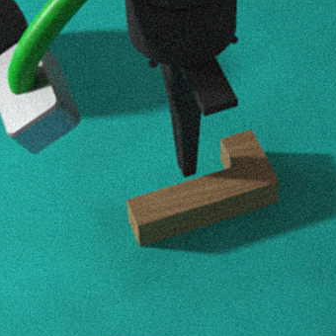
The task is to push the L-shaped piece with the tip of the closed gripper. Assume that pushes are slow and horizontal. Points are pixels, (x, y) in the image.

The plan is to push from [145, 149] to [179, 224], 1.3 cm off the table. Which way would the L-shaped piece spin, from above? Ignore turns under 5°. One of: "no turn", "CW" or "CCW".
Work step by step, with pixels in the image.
In the image, it goes mostly down.
The center of mass is at [211, 192].
The push's line passes left of the center of mass.
Pushing down, left of the center of mass, turns it counterclockwise.
Answer: CCW
